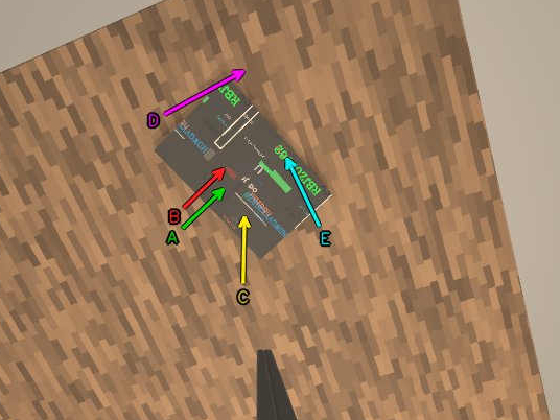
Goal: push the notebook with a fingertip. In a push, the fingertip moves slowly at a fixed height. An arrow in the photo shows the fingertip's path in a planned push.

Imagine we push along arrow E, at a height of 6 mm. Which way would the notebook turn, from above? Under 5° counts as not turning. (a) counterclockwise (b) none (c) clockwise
a
